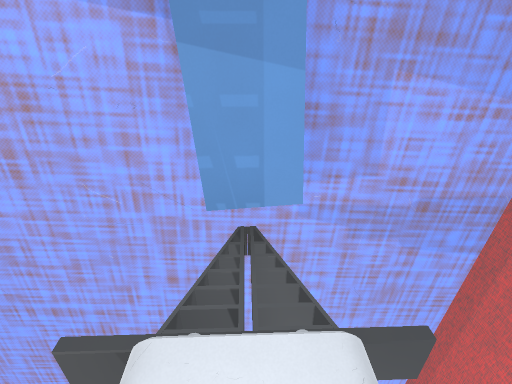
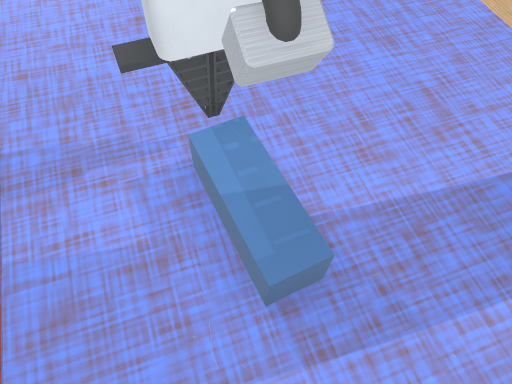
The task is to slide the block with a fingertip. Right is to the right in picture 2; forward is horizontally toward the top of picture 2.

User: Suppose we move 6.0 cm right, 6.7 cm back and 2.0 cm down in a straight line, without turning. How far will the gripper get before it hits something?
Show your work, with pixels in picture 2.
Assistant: Path of the gripper's tip: (212, 112) to (282, 192)
Height above the table: 3.1 cm to 1.1 cm
After 1.9 cm, a finger hits the block at (239, 117).
Answer: About 1.9 cm
